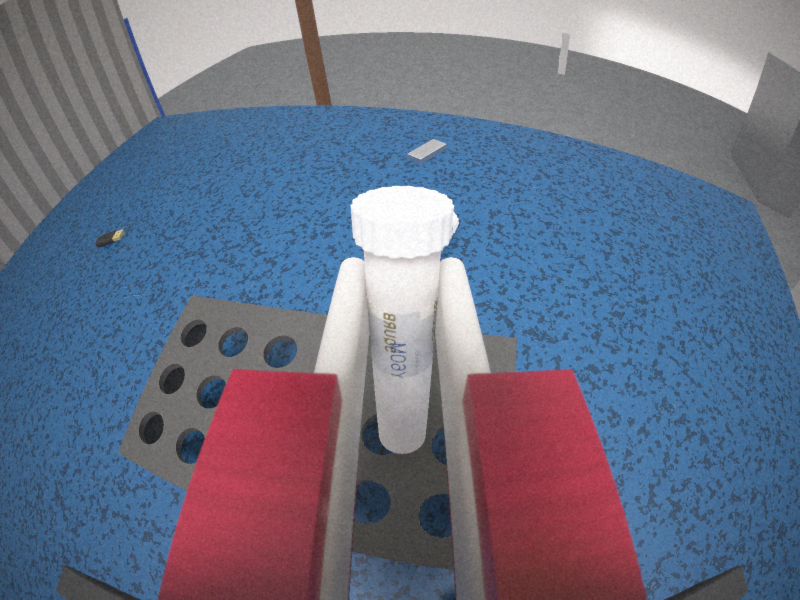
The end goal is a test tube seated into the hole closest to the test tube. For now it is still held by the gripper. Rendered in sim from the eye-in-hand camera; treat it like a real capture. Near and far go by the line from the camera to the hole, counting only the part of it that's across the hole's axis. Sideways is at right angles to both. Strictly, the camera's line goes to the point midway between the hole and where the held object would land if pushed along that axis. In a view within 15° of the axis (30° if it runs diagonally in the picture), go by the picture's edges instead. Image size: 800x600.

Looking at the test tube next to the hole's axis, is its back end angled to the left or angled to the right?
Right

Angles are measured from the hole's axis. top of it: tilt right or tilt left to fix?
left

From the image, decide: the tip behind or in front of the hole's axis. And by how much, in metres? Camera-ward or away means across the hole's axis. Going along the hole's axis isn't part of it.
In front, 0.0063 m

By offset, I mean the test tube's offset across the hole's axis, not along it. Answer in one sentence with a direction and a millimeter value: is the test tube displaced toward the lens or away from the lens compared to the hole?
It is displaced 6.3 mm toward the lens.

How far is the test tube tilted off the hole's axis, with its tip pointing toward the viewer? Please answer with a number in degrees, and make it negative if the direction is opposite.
14

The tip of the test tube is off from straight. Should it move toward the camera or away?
away

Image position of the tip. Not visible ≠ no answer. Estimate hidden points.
(402, 435)

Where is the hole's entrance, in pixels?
(382, 433)

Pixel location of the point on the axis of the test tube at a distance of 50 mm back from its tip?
(402, 340)

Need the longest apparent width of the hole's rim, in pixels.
44 px

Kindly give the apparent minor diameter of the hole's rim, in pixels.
41 px

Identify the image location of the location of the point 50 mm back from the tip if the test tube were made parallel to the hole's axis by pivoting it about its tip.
(387, 384)

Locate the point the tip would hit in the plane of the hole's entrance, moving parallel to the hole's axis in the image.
(404, 441)

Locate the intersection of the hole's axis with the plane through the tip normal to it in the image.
(379, 426)
